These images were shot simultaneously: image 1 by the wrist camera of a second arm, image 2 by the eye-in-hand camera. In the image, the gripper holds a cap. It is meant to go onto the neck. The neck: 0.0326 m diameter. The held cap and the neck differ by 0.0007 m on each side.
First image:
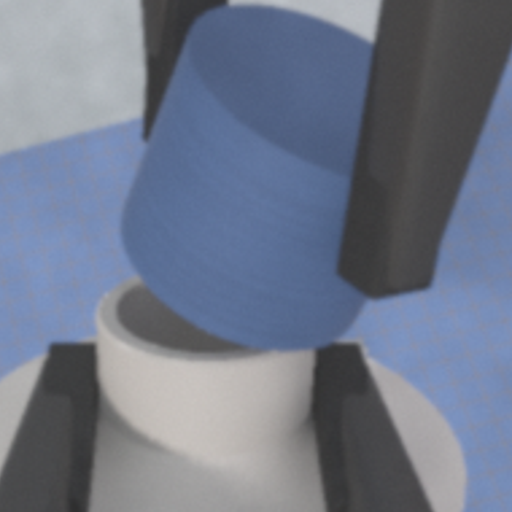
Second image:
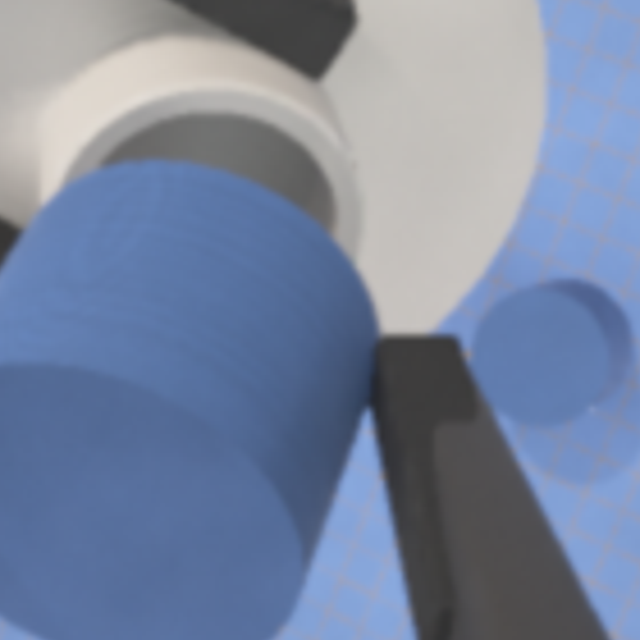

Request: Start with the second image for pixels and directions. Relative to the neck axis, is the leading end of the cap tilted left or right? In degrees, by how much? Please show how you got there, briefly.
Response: Leading end at (196, 317)
20 mm back along its center line: (129, 456)
If it were straight, that would be at (216, 433)
The difference has a component of 89.7 px left
At about 11.2 px/mm, that's 89.7 / 11.2 = 8.0 mm
Its tail end leans asin(8.0 / 20) = 24° that way, so its leading end points right
So: Right, 24°

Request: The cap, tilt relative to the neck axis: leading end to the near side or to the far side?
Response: Near side

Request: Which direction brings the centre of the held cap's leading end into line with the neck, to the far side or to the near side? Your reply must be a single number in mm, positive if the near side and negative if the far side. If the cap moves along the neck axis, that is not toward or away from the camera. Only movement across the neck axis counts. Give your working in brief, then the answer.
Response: The second image: leading end at (196, 317), neck at (206, 233)
The first image: leading end at (242, 257), neck at (205, 308)
Let g be the gap along the axis, d the offset away from the second image's camera, and s the offset to the right in the second image
s ≈ -2.4 mm
In the second image it looks 7.9 mm out along the axis: 0.48 g + 0.88 d + 0.01 s = 7.9
In the first image it looks 7.4 mm out along the axis: 0.89 g + 0.29 d + 0.35 s = 7.4
Solving: g = 7.7 mm, d = 4.8 mm
So: 4.8

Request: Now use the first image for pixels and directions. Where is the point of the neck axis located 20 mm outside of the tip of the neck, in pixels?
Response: (207, 178)

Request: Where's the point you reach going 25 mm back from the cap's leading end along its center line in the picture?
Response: (313, 115)

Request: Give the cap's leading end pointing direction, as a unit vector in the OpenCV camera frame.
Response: [-0.33, 0.65, 0.68]

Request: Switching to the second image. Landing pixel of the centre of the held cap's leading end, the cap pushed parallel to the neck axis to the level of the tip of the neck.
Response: (190, 279)

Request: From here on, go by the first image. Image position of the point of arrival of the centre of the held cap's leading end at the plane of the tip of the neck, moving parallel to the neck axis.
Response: (241, 304)
